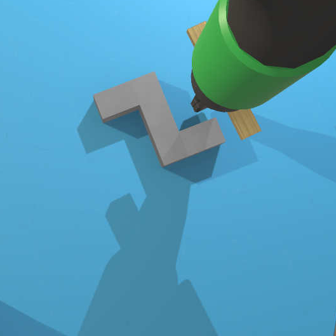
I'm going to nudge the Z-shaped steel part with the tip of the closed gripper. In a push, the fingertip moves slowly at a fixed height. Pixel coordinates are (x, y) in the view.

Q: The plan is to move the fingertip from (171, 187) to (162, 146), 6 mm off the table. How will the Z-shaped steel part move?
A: It slides along with almost no turn.
